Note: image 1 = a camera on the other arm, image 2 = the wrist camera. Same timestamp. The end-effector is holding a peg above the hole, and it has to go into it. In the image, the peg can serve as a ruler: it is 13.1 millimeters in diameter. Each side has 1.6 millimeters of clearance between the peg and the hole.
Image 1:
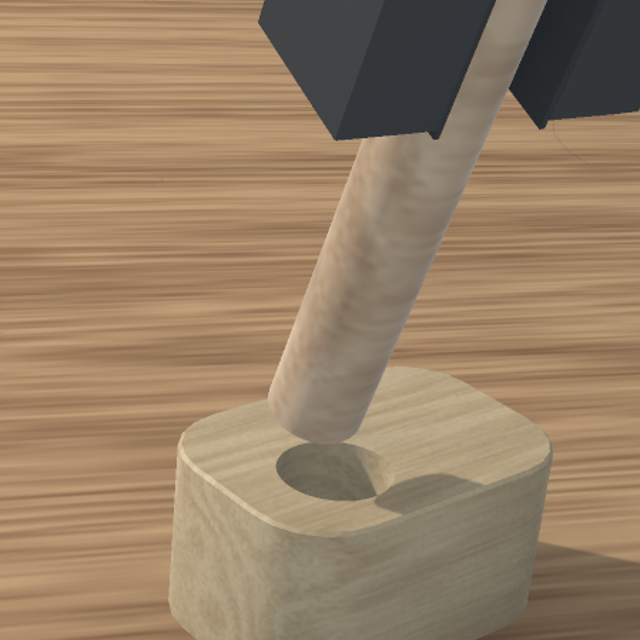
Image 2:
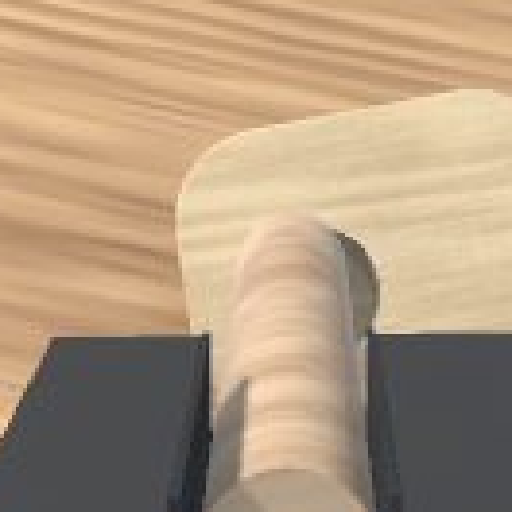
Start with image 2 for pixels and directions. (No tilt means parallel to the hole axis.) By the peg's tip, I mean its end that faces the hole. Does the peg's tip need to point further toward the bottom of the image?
Yes
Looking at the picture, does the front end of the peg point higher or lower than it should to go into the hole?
higher
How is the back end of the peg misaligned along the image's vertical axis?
Tilted down
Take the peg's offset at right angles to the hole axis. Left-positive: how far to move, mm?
-3 mm
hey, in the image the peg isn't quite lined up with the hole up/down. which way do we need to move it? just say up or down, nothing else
down
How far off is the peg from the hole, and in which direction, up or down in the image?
2 mm up
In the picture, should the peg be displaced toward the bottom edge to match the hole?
Yes
